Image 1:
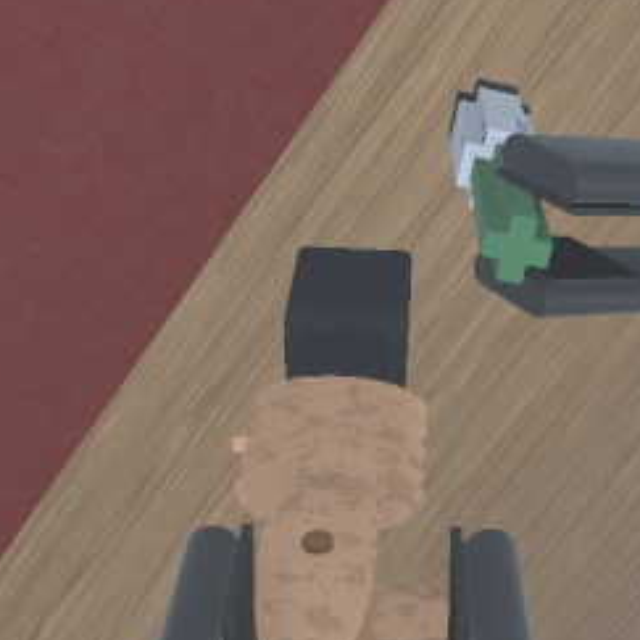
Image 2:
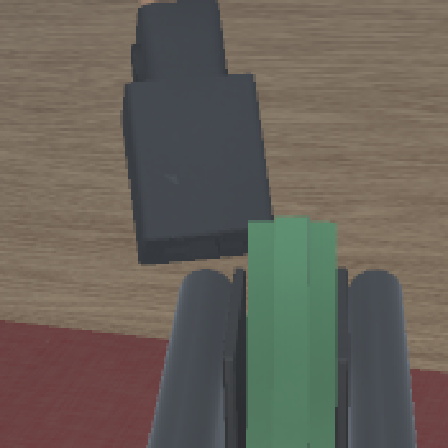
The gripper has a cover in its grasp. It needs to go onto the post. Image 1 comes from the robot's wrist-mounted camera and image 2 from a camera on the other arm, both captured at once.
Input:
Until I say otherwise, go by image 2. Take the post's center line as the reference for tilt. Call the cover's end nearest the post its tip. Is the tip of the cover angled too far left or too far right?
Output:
Too far right

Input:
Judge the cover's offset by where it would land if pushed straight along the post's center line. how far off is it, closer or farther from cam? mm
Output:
farther, 22 mm

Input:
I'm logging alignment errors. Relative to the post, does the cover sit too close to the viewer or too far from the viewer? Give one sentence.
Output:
It sits too far from the viewer.

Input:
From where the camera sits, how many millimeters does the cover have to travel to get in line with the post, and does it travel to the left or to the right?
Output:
10 mm, to the right

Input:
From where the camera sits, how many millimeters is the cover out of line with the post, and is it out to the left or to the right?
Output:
10 mm, to the left

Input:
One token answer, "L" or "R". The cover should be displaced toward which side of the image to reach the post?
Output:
R
